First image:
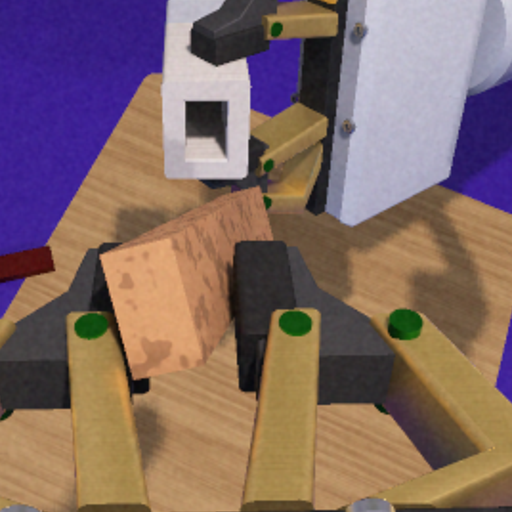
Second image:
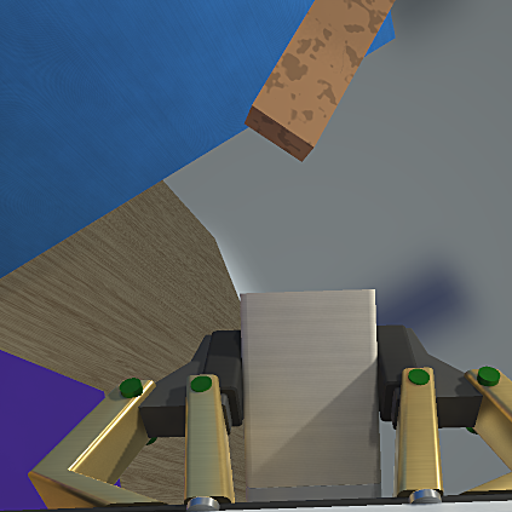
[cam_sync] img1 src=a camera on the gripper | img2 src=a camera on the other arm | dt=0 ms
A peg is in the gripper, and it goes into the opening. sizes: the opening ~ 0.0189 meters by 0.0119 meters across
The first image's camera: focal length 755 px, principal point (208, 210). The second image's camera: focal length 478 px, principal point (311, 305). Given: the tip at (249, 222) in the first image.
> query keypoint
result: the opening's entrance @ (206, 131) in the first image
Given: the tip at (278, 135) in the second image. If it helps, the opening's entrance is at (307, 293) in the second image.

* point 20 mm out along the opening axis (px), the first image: (207, 167)
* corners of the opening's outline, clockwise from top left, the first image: (185, 102), (227, 101), (226, 160), (186, 160)
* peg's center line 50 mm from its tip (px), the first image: (215, 253)
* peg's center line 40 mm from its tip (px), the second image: (350, 10)
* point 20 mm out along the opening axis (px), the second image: (305, 215)
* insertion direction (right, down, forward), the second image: [0.03, 1.00, -0.01]
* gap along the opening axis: 37.2 mm
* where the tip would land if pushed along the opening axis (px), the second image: (283, 292)
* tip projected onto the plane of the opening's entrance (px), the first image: (240, 148)

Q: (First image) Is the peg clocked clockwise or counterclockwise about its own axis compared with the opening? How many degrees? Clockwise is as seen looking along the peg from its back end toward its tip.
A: counterclockwise, 17°

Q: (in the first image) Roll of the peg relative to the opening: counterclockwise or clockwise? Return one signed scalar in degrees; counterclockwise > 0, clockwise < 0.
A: 17

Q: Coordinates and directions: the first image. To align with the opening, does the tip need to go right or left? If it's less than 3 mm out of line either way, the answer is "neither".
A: left

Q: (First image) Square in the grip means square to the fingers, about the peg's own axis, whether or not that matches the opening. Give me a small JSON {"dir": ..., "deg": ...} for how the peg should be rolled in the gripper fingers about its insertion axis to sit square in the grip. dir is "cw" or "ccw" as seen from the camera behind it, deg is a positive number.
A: {"dir": "cw", "deg": 14}

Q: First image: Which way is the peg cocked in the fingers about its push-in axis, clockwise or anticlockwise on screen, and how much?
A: anticlockwise, 14°

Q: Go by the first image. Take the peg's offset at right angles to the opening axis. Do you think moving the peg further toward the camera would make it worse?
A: No

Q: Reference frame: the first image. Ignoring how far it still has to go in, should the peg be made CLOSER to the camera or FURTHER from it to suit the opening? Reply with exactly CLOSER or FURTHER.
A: CLOSER

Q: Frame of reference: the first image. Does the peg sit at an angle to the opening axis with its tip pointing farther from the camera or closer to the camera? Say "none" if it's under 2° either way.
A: farther

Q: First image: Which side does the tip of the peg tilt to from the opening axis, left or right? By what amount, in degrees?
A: right, 9°

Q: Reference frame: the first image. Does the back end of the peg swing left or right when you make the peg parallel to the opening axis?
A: right

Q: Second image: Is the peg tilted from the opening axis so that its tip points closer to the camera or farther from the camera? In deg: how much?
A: closer, 13°
